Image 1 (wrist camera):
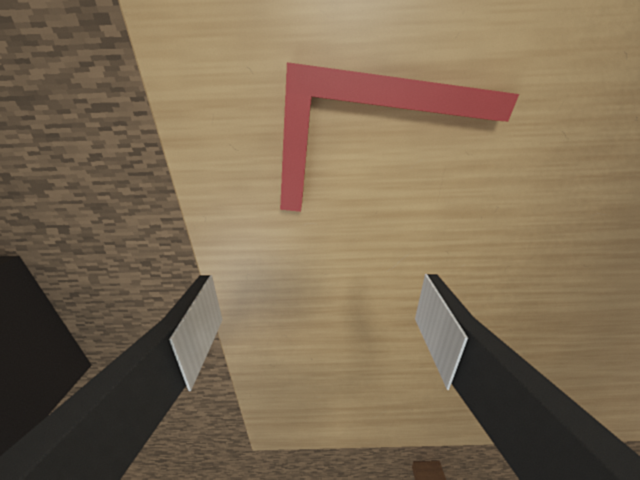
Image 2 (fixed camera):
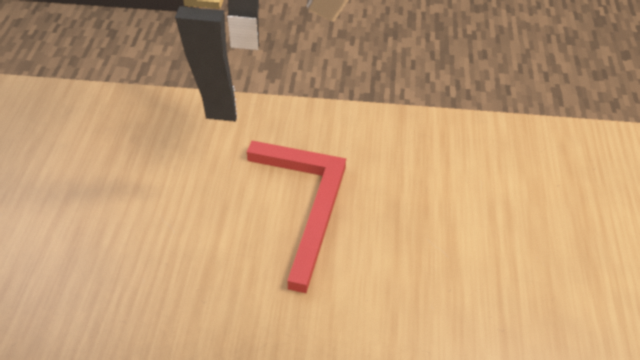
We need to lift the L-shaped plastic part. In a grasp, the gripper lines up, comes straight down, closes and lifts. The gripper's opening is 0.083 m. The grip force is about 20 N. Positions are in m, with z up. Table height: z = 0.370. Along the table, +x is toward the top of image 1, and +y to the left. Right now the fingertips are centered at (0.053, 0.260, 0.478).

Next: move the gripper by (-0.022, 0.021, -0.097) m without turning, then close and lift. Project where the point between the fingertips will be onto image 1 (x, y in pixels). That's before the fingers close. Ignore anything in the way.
(292, 237)

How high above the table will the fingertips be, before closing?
0.011 m

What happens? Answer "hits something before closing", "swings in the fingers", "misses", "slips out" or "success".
misses
